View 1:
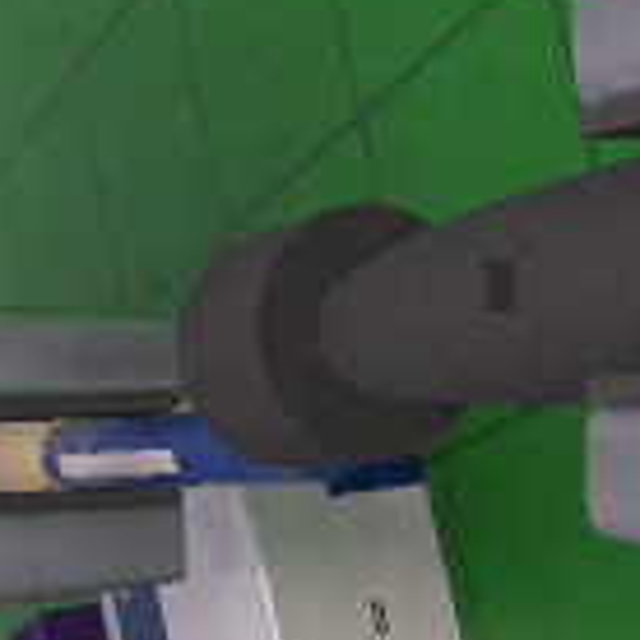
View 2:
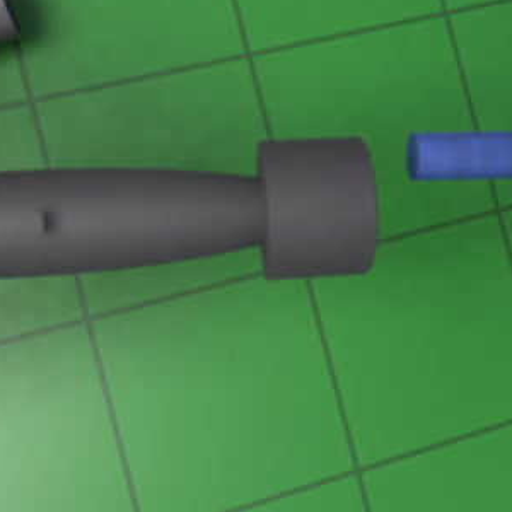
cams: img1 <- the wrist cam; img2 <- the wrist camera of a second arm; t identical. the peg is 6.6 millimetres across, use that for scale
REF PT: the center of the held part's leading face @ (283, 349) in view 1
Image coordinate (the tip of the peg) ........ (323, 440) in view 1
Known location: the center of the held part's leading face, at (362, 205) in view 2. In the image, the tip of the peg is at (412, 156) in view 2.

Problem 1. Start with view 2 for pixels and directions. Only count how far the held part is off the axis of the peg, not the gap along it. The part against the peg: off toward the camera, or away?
toward the camera
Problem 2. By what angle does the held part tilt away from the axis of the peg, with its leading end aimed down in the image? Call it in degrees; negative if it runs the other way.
-1.5
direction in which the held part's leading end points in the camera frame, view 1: [-0.33, 0.03, 0.94]
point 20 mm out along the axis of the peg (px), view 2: (266, 159)
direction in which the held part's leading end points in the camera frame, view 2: [0.99, -0.06, 0.13]
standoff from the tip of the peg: 9 mm
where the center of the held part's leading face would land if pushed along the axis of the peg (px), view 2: (429, 203)
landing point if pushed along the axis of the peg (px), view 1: (229, 357)
